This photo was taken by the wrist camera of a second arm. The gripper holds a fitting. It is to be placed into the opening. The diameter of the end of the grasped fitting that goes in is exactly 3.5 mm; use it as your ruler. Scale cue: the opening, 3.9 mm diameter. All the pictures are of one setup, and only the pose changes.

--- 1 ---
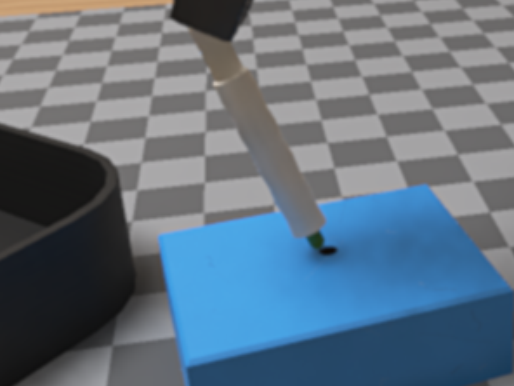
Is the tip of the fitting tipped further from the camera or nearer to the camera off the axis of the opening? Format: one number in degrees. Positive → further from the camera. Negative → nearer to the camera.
-4
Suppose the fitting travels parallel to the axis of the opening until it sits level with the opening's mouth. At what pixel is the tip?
[319, 254]
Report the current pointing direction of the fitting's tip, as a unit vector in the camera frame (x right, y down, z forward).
[0.38, 0.85, 0.37]
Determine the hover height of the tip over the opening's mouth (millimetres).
2

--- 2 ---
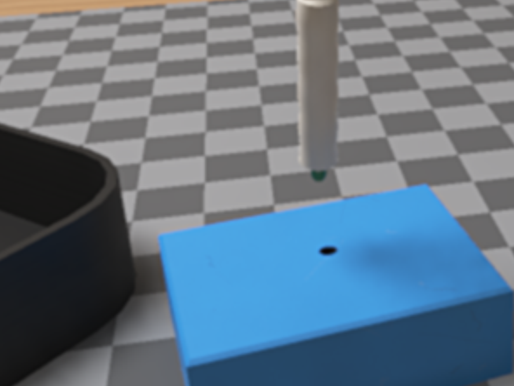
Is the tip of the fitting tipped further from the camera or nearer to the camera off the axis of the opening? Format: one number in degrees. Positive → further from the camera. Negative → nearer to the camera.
11
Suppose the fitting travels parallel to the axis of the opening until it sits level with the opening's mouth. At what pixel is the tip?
[324, 253]
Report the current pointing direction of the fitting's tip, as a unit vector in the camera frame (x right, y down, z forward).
[-0.07, 0.82, 0.56]
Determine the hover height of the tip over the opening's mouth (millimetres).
19

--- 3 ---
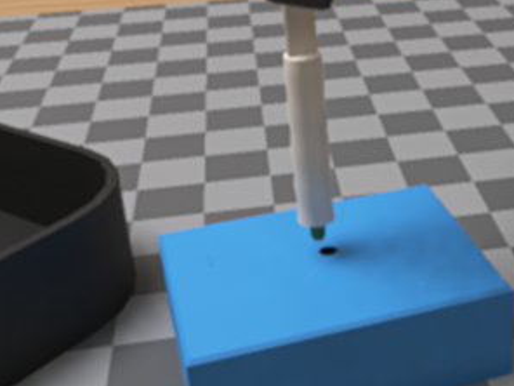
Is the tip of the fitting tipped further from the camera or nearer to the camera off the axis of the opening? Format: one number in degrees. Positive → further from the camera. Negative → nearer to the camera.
0
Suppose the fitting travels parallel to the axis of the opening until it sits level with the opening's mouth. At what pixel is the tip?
[319, 251]
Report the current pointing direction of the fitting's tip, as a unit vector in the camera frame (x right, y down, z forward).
[0.02, 0.91, 0.41]
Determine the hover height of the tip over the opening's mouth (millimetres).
4

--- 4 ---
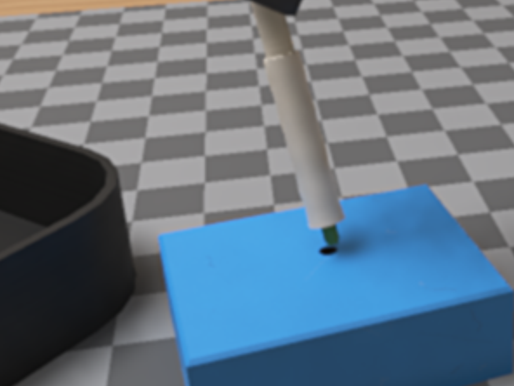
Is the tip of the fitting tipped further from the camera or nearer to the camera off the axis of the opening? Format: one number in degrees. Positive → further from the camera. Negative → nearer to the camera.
-14
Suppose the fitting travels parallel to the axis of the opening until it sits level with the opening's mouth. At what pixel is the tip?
[333, 252]
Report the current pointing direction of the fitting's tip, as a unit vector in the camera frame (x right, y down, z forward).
[0.24, 0.95, 0.19]
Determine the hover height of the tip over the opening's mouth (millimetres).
2

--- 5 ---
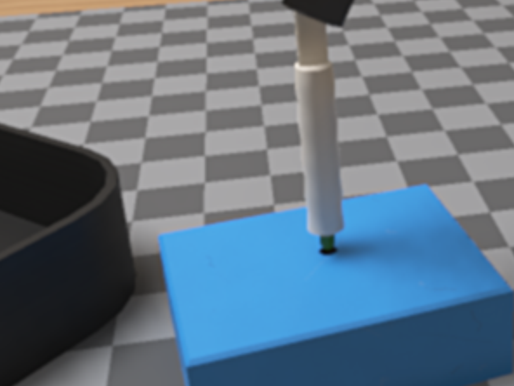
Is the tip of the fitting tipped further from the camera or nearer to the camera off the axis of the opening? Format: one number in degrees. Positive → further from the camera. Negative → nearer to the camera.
0
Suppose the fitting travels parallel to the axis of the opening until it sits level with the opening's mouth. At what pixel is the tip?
[328, 250]
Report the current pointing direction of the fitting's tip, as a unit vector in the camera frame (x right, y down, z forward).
[0.02, 0.91, 0.41]
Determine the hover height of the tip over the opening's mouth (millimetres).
1

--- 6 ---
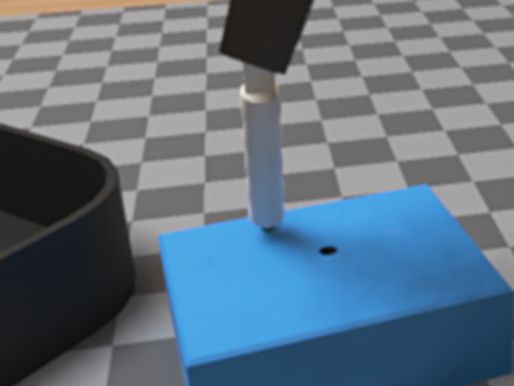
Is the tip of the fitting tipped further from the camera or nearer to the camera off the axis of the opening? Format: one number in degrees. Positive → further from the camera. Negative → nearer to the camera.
21
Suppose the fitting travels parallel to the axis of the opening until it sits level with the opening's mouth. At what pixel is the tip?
[267, 230]
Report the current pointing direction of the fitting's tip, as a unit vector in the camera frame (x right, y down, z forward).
[-0.09, 0.71, 0.70]
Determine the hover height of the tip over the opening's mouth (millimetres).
1

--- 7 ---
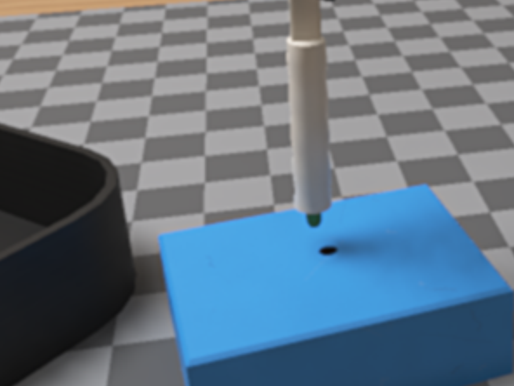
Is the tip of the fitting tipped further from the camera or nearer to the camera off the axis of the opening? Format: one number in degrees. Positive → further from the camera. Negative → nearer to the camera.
0
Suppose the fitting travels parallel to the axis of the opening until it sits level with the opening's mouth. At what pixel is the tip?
[316, 249]
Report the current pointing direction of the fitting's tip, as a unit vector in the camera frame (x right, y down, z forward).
[-0.02, 0.91, 0.41]
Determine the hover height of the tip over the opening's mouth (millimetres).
6
